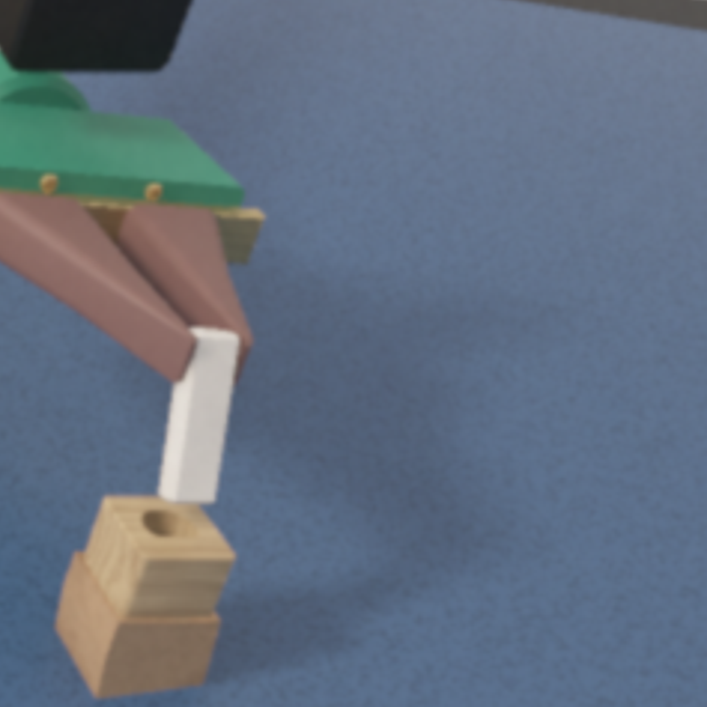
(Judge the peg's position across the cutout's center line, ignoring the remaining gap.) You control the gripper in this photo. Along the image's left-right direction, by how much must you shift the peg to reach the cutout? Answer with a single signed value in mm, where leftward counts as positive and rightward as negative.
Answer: +1.6 mm
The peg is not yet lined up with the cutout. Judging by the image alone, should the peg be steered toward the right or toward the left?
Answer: Toward the left
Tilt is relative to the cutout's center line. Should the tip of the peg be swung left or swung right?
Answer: It should be swung left.
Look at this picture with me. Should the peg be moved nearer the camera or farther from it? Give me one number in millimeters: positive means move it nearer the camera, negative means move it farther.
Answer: +3.2 mm
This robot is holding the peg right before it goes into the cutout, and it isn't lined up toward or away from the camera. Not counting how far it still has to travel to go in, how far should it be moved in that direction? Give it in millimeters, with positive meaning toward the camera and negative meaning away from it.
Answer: +3.2 mm
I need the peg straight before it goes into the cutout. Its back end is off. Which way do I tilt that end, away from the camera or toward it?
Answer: Toward the camera.
